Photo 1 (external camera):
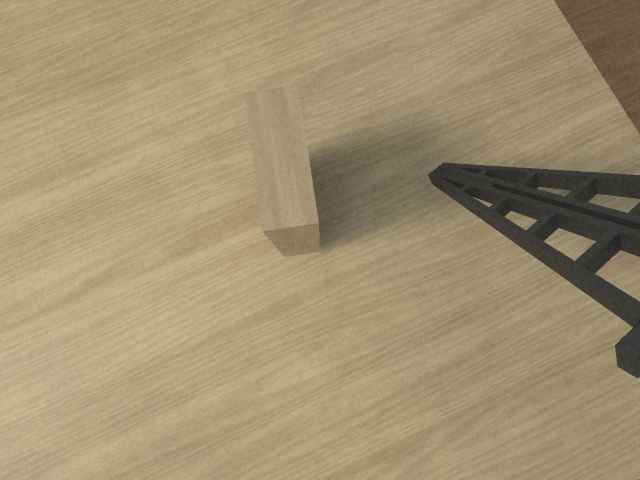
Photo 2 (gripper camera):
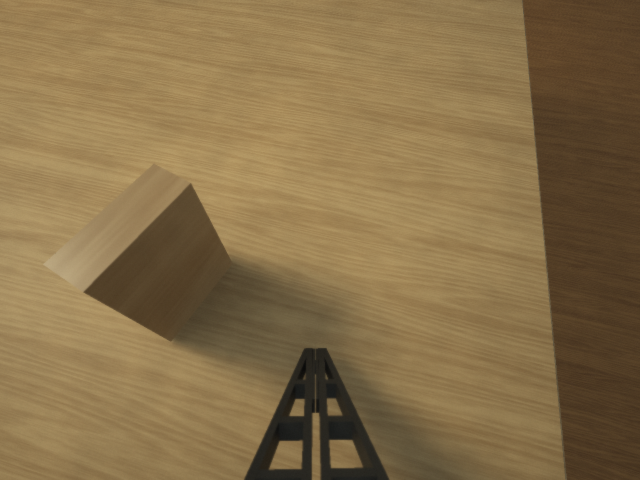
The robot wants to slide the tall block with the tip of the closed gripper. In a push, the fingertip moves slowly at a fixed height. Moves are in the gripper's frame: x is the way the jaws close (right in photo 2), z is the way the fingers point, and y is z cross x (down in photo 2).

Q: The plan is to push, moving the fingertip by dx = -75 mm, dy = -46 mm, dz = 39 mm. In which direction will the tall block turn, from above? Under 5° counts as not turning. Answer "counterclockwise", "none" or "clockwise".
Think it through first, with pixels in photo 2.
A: The push goes from [315, 354] to [193, 254].
In photo 2, it goes mostly left.
The center of mass is at [163, 263]. Projected to the push's height, it's at [185, 286].
The push's line passes above the center of mass.
Pushing left, above the center of mass, turns it counterclockwise.
Answer: counterclockwise

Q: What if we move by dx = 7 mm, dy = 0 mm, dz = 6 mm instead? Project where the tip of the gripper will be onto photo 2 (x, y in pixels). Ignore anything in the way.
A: [327, 348]
